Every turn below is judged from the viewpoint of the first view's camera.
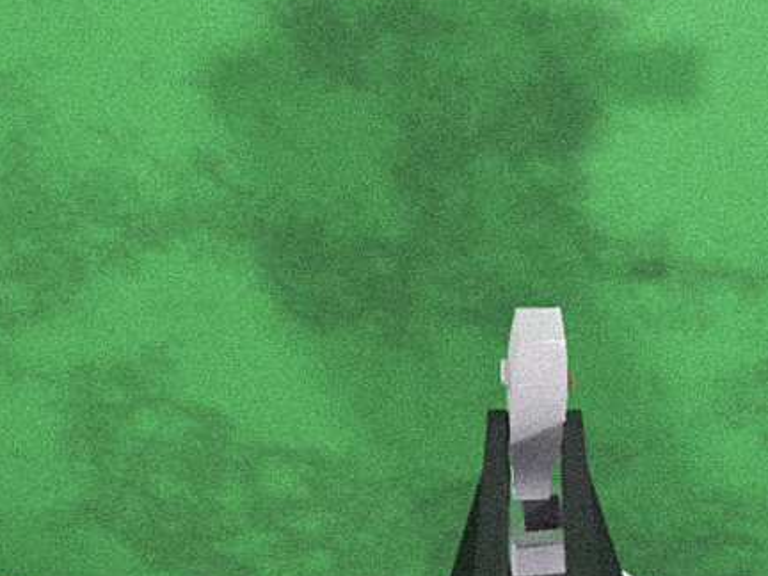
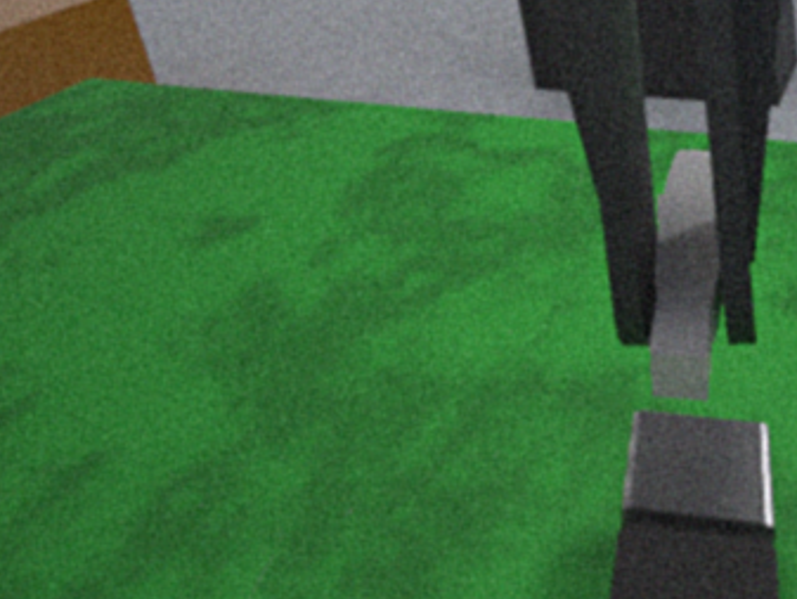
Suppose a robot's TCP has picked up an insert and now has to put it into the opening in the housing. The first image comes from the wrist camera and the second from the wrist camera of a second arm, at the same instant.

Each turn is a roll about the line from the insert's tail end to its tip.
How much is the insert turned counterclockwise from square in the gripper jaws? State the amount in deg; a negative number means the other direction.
4

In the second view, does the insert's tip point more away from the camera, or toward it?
toward
